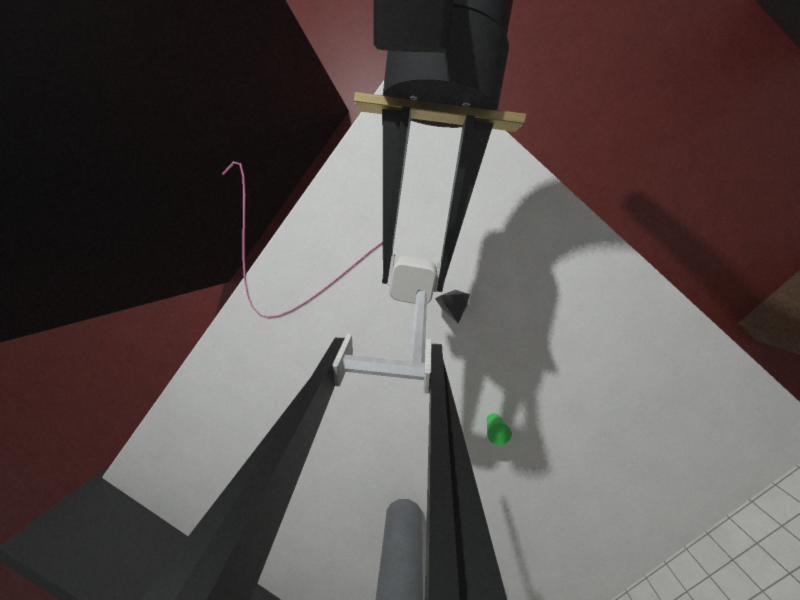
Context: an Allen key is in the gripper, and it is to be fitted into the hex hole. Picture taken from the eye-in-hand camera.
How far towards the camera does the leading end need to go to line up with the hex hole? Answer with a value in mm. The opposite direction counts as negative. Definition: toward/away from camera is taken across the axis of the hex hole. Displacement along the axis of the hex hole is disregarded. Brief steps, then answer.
Leading end at [421, 294], hex hole at [420, 293]
Gap along the axis ≈ 29.1 mm
Pushed straight in, it lands at [423, 278]
Its miss has a component of 16.0 px towards the camera
Scale that way ≈ 1.27 px/mm
Offset = 16.0 / 1.27 = 12.6 mm
So: -12.6
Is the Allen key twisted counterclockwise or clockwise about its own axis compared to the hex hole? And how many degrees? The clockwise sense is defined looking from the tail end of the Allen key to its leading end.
Can't tell exactly from this view: probably between 6 degrees clockwise and 22 degrees counterclockwise. I'd look again from closer, or from another side.
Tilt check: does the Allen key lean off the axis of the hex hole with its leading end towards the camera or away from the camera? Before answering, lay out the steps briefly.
Leading end at [421, 294]
50 mm back along its center line: [418, 331]
If it were straight, that would be at [418, 335]
The difference has a component of 4.1 px towards the camera
At about 1.75 px/mm, that's 4.1 / 1.75 = 2.3 mm
Its tail end leans asin(2.3 / 50) = 3° that way, so its leading end points away from the camera
So: away
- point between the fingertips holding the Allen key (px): [388, 346]
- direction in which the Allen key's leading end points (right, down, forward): [0.09, -0.38, 0.92]
